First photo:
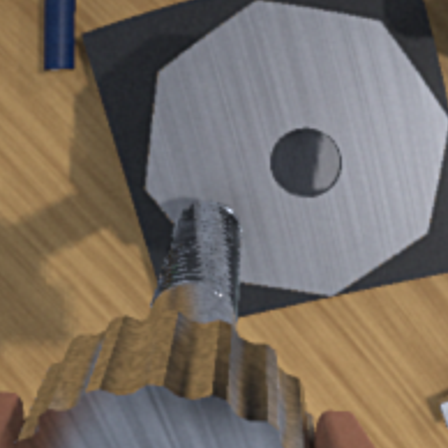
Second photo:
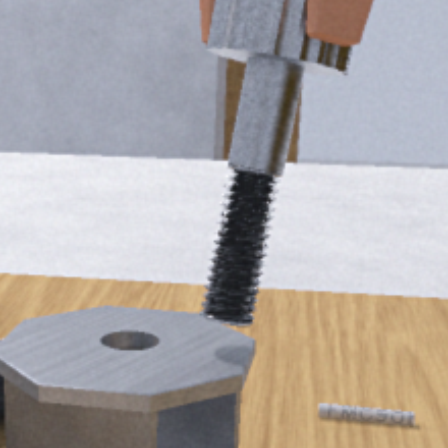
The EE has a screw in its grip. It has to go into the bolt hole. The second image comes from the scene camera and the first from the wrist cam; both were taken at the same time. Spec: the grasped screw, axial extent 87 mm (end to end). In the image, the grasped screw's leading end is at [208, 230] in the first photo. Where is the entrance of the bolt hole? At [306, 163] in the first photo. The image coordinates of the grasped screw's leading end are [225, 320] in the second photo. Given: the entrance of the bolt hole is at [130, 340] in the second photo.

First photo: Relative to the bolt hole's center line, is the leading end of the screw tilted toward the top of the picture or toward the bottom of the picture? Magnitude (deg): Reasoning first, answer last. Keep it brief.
Leading end at [208, 230]
50 mm back along its center line: [188, 346]
If it were straight, that would be at [182, 284]
The difference has a component of 64.3 px toward the bottom of the picture
At about 5.87 px/mm, that's 64.3 / 5.87 = 11.0 mm
Its back end leans asin(11.0 / 50) = 13° that way, so its leading end points toward the top of the picture
Final answer: 13 deg up
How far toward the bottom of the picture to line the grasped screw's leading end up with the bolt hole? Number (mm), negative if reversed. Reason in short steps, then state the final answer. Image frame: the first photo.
Leading end at [208, 230], bolt hole at [306, 163]
Gap along the axis ≈ 8.7 mm
Pushed straight in, it lands at [211, 224]
Its miss has a component of 63.8 px toward the bottom of the picture
Scale that way ≈ 4.01 px/mm
Offset = 63.8 / 4.01 = 15.9 mm
Final answer: -15.9
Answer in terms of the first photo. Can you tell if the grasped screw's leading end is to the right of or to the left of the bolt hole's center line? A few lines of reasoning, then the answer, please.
Leading end at [208, 230], bolt hole at [306, 163]
Gap along the axis ≈ 8.7 mm
Pushed straight in, it lands at [211, 224]
Its miss has a component of 93.9 px left
Scale that way ≈ 4.14 px/mm
Offset = 93.9 / 4.14 = 22.7 mm
Final answer: left
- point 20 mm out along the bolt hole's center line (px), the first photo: [312, 168]
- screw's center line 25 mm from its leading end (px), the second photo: [243, 232]
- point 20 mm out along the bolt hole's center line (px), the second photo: [131, 273]
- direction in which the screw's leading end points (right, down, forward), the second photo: [-0.18, 0.97, 0.16]
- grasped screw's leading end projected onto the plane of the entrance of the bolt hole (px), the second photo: [224, 350]
